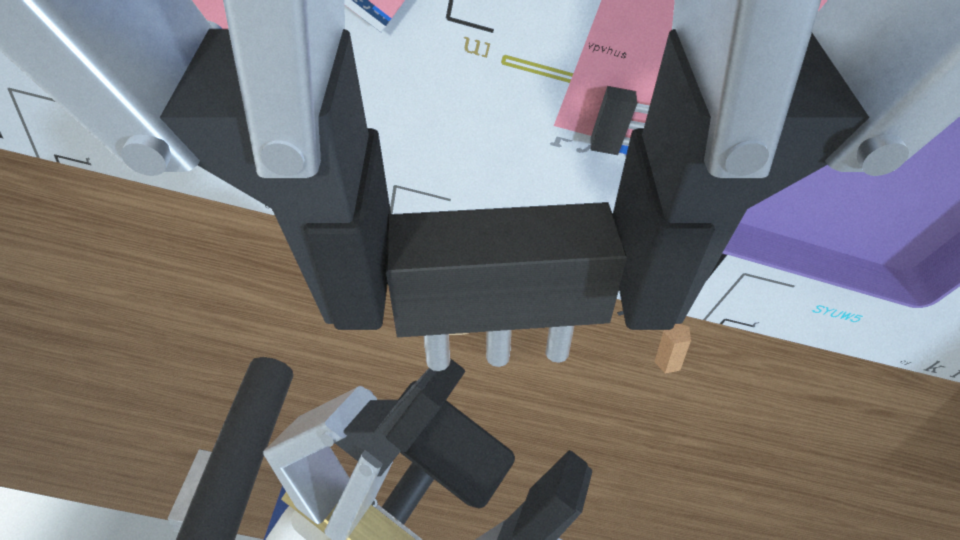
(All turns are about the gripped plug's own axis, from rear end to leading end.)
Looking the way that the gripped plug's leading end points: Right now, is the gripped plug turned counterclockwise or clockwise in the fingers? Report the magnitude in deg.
5° counterclockwise

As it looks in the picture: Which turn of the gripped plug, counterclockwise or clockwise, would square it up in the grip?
Clockwise
